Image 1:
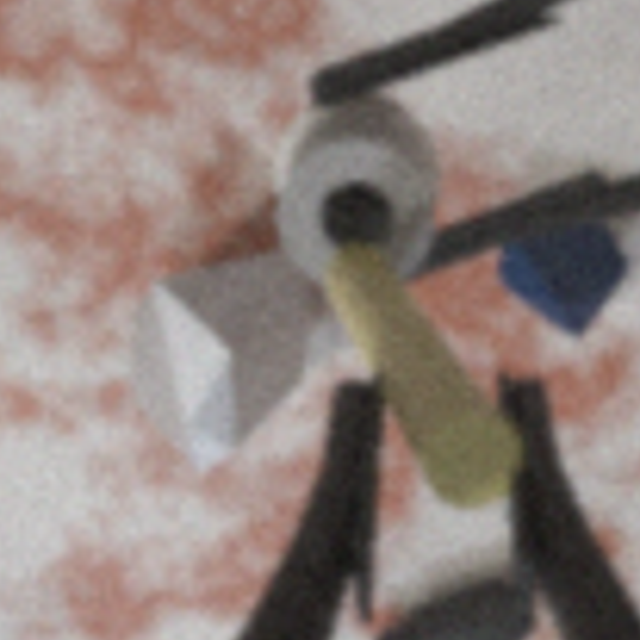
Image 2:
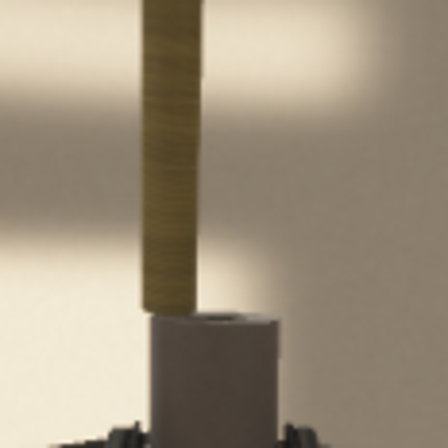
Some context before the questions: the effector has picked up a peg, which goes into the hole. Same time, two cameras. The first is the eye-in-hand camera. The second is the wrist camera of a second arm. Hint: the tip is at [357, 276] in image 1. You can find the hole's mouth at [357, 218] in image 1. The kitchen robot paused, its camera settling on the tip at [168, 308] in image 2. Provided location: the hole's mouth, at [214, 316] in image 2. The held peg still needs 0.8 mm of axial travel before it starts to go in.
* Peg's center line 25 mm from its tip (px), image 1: [390, 329]
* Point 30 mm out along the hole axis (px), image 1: [354, 296]
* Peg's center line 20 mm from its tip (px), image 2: [170, 165]
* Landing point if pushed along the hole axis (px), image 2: [168, 314]
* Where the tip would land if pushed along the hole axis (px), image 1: [357, 274]
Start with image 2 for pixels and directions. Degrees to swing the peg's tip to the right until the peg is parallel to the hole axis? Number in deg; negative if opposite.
1
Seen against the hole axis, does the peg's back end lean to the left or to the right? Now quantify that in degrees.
1 degree right
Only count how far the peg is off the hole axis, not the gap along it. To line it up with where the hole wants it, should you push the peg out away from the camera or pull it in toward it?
Pull in
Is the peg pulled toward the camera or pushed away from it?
pushed
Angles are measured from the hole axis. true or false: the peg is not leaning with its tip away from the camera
false
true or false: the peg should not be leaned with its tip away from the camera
true
